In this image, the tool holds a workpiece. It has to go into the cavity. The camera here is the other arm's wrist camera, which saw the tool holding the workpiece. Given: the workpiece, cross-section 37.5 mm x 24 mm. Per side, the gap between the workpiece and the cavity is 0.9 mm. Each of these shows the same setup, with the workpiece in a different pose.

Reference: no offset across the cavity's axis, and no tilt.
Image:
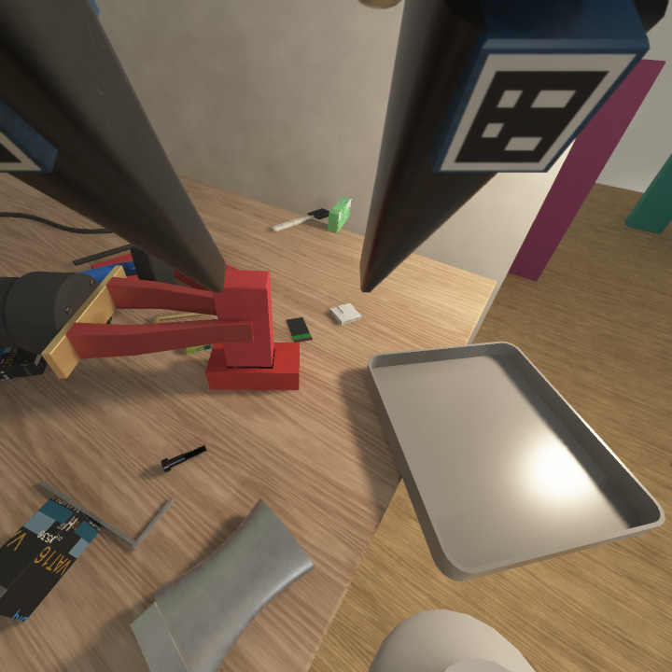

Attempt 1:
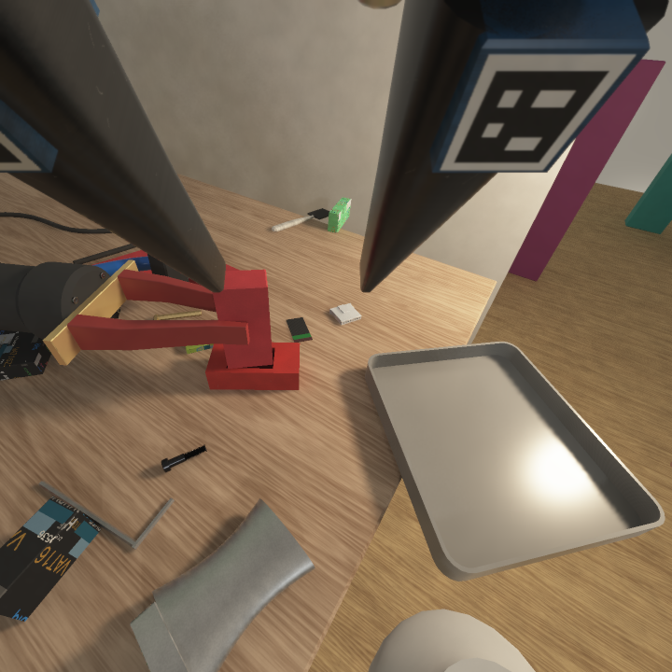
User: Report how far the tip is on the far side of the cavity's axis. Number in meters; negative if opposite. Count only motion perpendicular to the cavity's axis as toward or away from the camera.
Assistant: 0.000
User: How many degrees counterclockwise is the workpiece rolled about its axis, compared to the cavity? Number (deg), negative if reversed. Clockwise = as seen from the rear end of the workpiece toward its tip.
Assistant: 8
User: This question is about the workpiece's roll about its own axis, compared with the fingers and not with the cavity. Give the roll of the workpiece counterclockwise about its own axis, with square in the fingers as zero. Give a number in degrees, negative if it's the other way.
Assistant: 15
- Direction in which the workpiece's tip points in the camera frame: [-0.07, 0.74, 0.67]

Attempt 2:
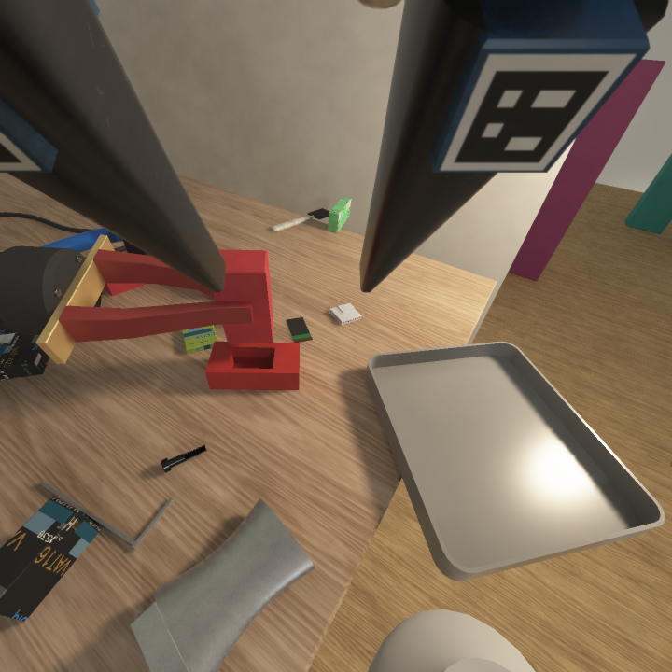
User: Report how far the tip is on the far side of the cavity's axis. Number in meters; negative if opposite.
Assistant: 0.013
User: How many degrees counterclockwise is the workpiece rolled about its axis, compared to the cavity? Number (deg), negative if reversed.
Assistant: 2
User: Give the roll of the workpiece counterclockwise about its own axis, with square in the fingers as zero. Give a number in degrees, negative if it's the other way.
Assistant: 0
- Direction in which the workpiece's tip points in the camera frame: [-0.08, 0.60, 0.80]

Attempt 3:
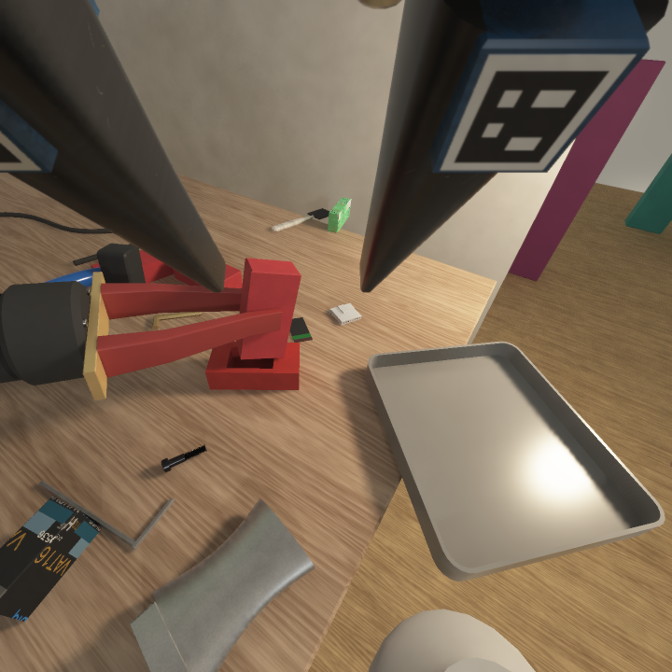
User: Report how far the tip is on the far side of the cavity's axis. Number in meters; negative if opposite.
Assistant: 0.002
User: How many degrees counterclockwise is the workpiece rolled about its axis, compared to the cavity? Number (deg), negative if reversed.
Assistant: 18
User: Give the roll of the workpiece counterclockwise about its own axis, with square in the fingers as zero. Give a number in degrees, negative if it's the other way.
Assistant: -5
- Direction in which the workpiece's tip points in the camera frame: [-0.24, 0.81, 0.54]

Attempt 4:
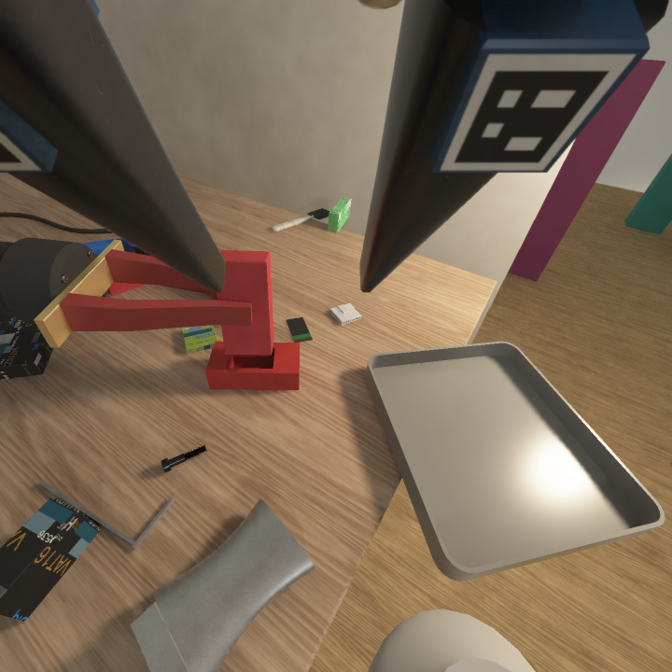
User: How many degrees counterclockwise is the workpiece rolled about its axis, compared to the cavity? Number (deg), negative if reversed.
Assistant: -1
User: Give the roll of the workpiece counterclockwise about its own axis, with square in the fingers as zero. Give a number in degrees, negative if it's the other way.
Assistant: 0
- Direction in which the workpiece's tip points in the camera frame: [-0.05, 0.84, 0.53]

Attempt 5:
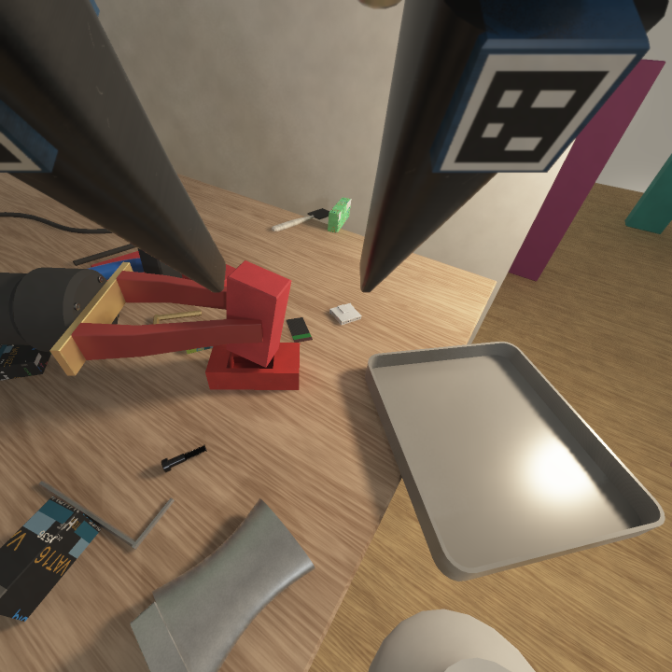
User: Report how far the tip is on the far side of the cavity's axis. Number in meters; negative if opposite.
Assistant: 0.002
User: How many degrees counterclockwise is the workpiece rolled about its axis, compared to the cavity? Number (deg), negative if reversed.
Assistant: -22
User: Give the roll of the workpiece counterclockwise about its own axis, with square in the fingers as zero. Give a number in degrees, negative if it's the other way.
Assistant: -22
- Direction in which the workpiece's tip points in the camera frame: [-0.23, 0.64, 0.73]

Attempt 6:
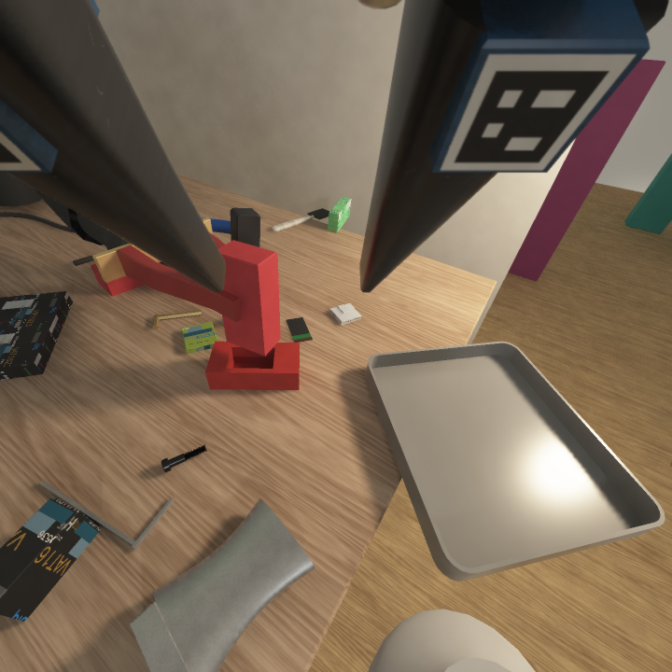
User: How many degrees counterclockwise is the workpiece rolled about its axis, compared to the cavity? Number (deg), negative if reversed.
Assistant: -28
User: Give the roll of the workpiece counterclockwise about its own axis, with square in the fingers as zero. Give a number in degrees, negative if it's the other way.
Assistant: 13
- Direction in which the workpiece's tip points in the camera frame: [-0.07, 0.76, 0.65]

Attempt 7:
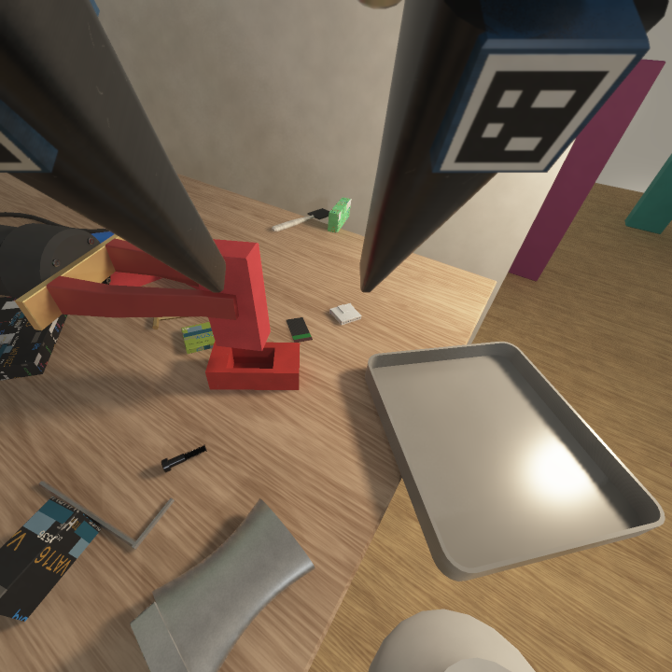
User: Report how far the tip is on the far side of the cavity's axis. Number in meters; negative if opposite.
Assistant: -0.003
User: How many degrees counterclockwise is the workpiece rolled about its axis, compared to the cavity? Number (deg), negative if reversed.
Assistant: -11
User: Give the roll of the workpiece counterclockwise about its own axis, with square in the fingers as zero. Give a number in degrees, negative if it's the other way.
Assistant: 0
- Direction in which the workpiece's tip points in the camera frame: [-0.02, 0.74, 0.67]
